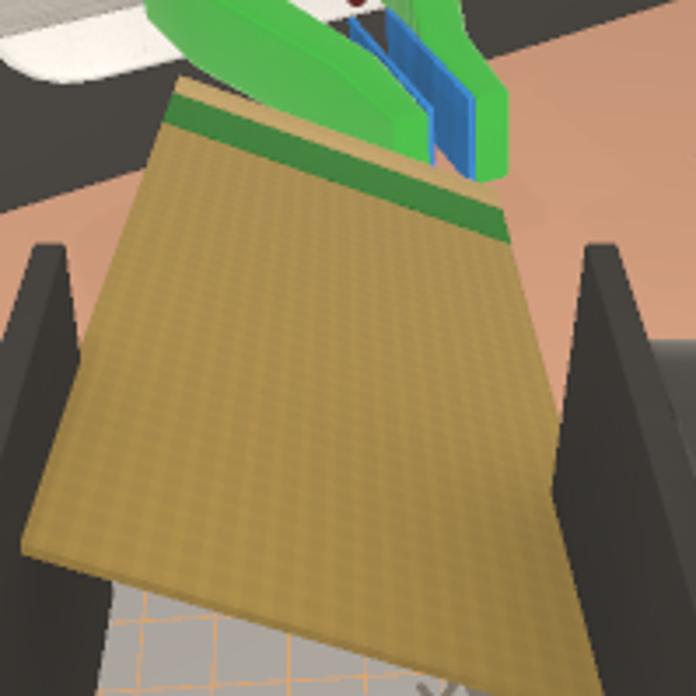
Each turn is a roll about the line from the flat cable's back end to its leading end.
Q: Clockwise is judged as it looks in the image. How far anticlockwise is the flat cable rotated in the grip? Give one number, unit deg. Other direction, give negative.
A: -21
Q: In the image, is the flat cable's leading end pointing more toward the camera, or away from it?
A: Away
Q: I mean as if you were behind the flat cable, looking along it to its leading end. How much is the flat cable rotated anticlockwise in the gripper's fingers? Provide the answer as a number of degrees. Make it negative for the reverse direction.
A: -21
